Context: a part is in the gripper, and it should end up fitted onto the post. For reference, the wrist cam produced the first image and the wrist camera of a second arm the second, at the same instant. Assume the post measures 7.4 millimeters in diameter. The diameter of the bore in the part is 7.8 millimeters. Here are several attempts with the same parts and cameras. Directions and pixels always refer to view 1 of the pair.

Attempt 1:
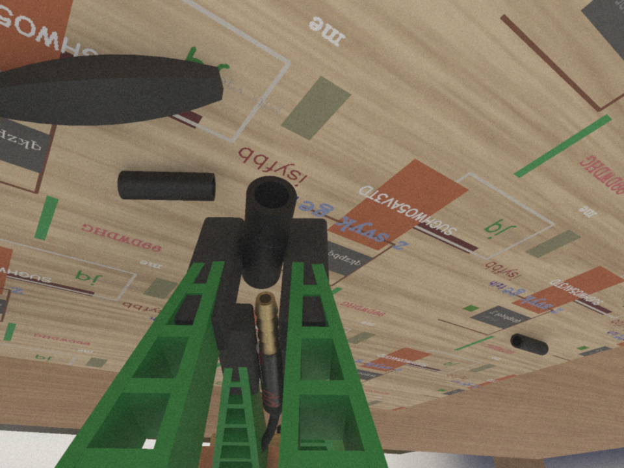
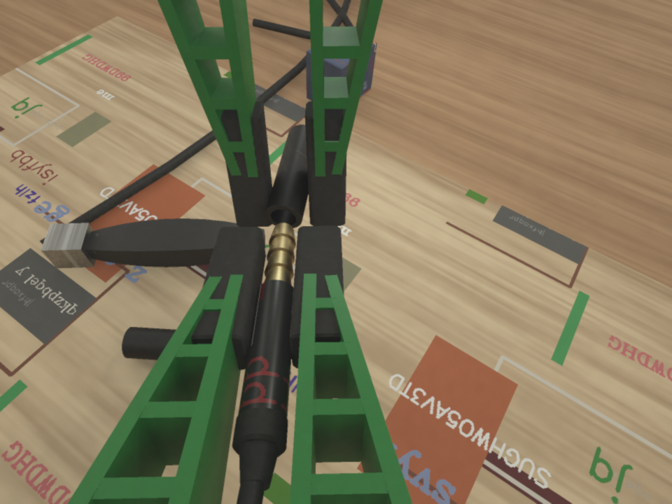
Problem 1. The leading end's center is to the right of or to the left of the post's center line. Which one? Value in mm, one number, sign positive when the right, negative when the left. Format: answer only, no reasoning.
-1

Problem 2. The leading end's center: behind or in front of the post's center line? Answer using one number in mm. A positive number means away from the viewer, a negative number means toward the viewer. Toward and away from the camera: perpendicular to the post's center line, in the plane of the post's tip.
2
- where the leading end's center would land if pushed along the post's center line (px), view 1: (263, 293)
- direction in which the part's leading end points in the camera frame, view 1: [-0.17, 0.56, 0.81]

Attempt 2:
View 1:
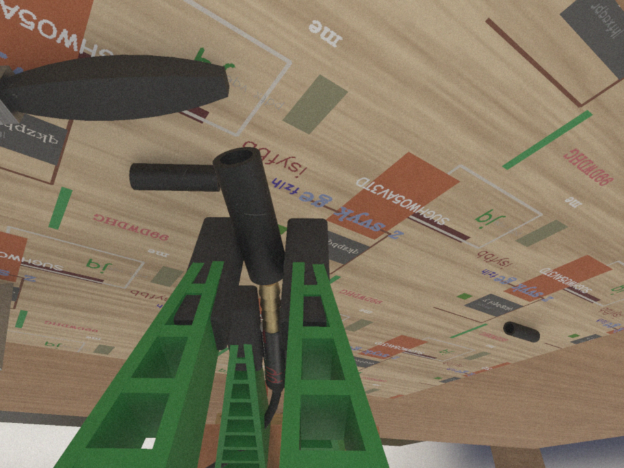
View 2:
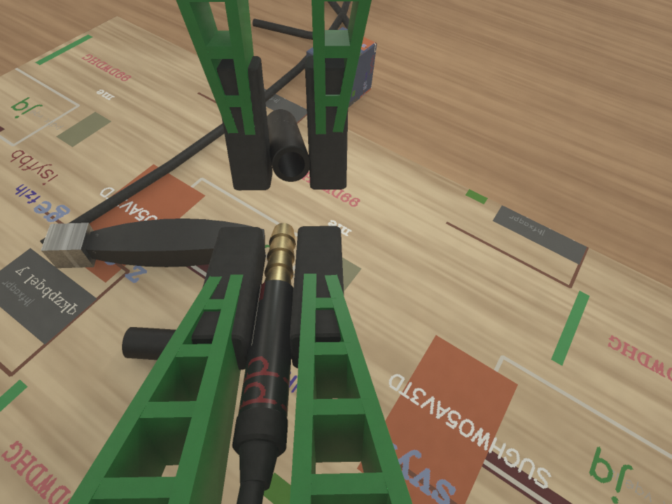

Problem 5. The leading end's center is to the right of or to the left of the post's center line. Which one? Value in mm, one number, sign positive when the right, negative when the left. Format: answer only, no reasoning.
0

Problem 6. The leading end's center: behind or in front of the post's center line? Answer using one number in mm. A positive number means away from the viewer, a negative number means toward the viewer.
-12
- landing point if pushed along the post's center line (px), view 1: (272, 309)
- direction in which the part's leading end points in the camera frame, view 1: [0.16, 0.82, 0.55]
